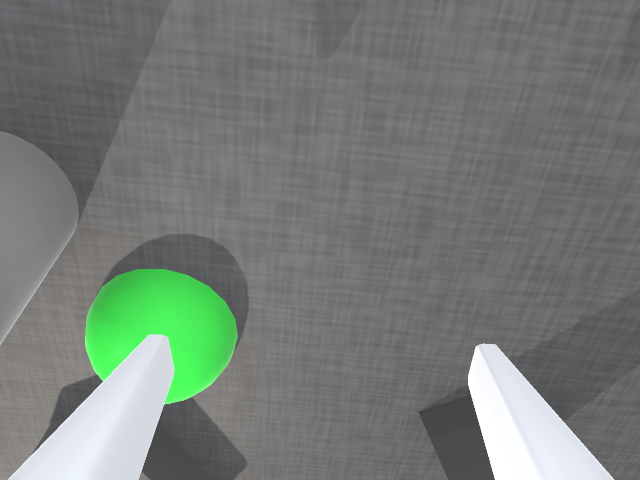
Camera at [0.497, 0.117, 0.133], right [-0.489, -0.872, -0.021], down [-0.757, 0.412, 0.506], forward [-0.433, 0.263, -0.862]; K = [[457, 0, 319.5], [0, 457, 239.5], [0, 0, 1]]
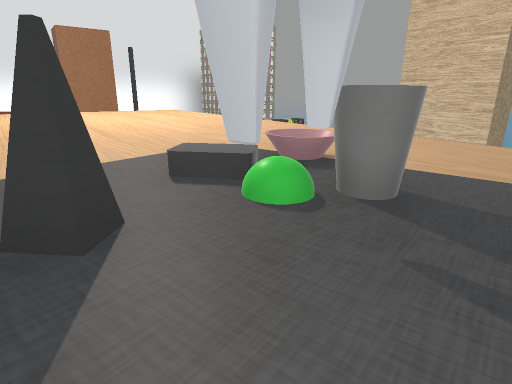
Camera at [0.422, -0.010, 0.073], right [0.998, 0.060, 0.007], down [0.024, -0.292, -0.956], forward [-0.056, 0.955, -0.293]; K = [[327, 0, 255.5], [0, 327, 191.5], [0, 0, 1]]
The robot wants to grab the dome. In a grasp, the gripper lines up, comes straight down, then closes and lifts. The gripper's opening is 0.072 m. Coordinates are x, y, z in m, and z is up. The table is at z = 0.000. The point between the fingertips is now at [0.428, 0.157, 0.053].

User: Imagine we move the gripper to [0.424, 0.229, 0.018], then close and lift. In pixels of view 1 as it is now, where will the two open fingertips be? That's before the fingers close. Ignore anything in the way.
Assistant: [48, 362] and [251, 367]

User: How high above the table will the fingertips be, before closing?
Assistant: 0.018 m

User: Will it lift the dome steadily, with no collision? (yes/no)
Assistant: no

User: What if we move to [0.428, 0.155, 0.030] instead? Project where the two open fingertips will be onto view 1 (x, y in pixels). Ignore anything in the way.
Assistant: [201, 292] and [456, 299]

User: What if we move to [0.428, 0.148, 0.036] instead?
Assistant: [215, 298] and [486, 306]

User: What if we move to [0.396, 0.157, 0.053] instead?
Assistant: [245, 430] and [512, 438]
